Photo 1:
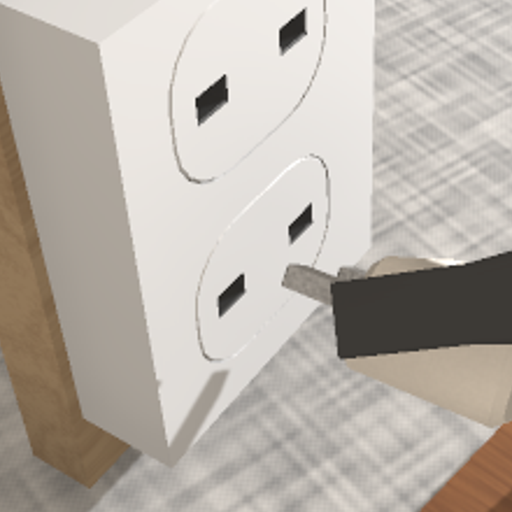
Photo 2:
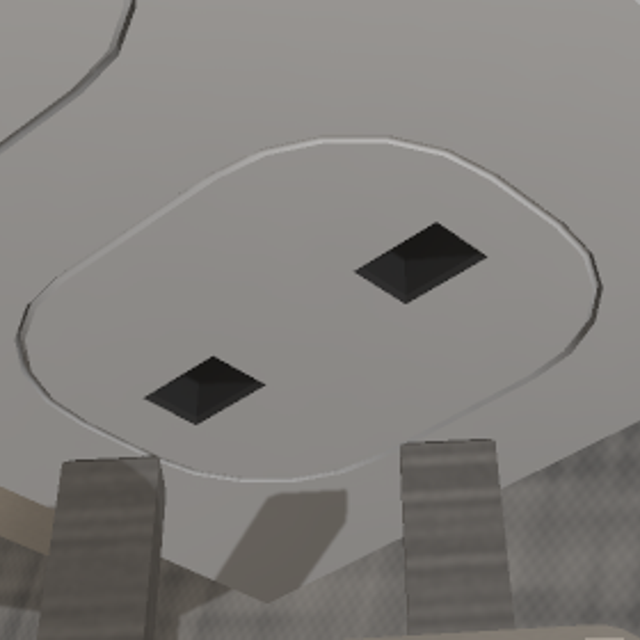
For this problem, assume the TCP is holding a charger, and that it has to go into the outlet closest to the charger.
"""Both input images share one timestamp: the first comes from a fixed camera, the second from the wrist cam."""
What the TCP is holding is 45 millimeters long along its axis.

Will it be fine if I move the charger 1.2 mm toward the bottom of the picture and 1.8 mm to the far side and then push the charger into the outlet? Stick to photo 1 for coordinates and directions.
No. Swing the charger's rear end 3° toward the bottom of the picture, pivoting on its leading end. Turn it 42° counterclockwise, as seen from its rear end. Then make that move, and slide it straight in.
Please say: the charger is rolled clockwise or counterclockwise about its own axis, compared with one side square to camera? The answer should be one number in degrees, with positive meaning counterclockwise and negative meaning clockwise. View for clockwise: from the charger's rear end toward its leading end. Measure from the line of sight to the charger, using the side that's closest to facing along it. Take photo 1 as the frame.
8
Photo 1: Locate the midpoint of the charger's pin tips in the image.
[318, 275]
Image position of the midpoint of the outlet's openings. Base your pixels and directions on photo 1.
[267, 258]
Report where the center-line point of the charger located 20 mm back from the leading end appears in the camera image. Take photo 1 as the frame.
[416, 313]
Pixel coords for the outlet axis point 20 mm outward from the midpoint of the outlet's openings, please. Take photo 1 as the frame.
[358, 301]
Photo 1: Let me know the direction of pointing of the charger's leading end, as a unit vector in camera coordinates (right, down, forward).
[-0.87, -0.31, 0.38]
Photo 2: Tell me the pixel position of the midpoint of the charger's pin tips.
[282, 462]
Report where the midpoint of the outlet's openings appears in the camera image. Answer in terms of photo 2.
[308, 330]
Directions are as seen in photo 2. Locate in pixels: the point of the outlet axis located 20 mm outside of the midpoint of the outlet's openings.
[304, 594]
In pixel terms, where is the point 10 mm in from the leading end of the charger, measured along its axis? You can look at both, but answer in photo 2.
[279, 602]
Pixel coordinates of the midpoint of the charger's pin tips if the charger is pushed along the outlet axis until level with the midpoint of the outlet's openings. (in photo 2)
[286, 318]
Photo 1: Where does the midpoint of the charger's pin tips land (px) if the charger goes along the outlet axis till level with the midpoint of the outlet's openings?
[266, 250]
